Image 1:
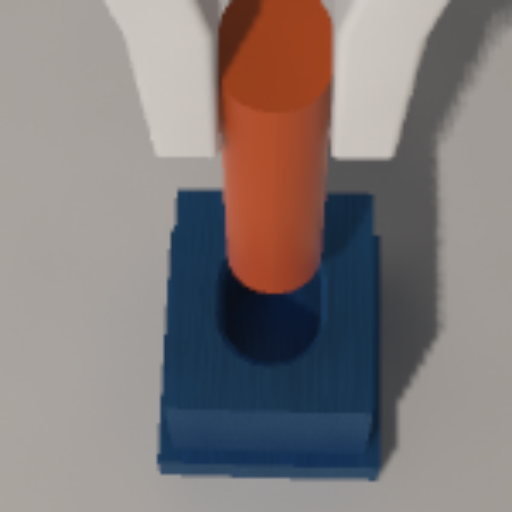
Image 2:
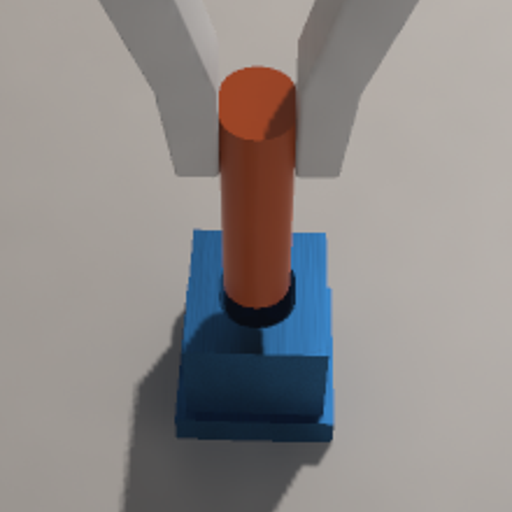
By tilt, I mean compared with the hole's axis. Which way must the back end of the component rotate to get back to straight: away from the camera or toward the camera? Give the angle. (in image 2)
Away from the camera, 4°

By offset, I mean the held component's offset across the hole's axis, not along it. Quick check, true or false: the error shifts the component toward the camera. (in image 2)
True
